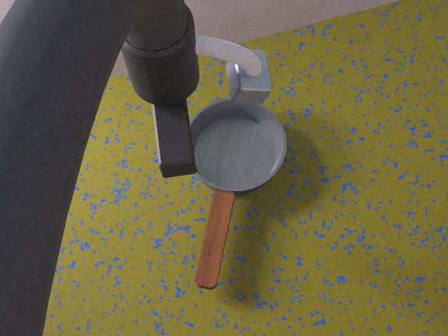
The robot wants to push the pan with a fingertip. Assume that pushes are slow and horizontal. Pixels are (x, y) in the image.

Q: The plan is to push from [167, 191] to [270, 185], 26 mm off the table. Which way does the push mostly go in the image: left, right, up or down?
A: right

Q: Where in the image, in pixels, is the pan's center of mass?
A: [233, 158]

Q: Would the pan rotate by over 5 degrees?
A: Yes.
